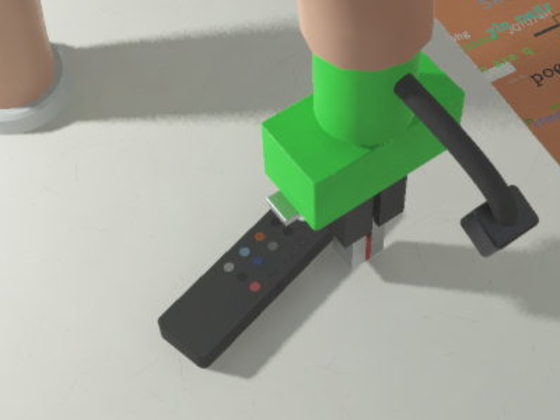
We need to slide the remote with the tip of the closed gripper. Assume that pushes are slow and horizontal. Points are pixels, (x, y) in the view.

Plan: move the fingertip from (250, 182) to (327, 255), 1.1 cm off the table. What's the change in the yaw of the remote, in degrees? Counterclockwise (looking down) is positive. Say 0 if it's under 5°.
-40
